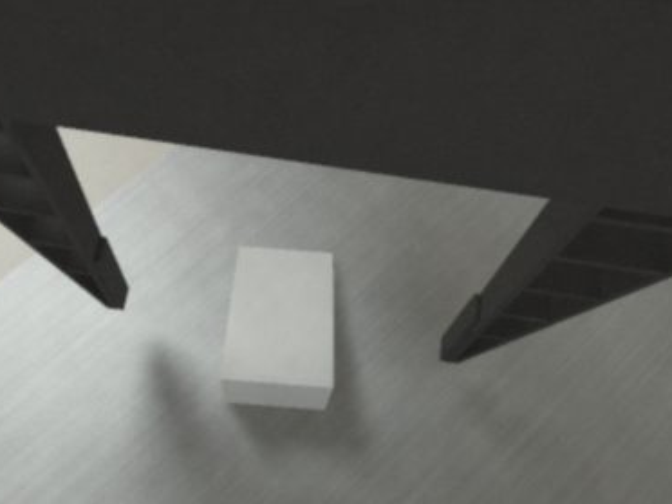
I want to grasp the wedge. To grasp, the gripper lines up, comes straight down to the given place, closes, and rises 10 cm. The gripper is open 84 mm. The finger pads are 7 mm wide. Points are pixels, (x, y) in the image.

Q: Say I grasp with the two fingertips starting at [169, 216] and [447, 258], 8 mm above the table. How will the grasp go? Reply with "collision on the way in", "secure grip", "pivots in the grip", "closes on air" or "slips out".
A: closes on air
